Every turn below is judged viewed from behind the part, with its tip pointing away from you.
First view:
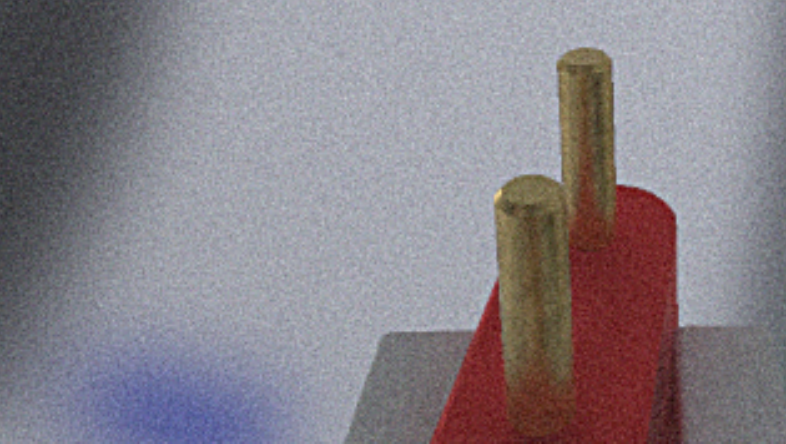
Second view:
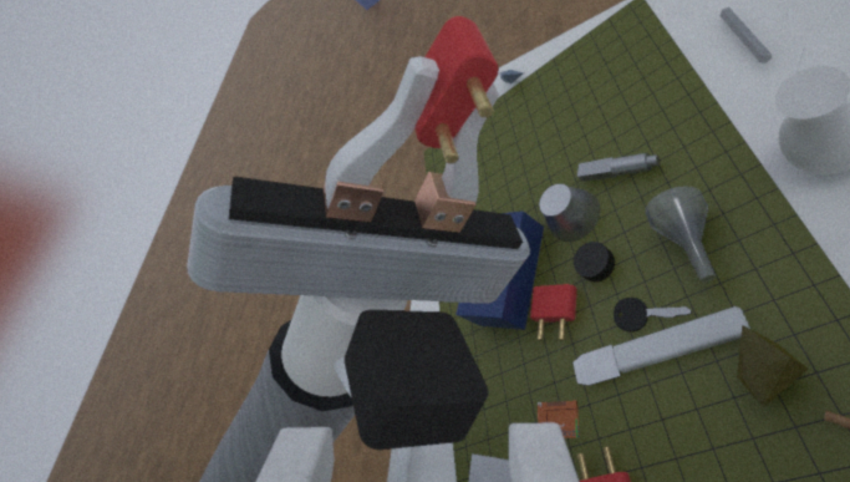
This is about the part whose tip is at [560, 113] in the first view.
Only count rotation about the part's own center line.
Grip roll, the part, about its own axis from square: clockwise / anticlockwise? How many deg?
8° anticlockwise
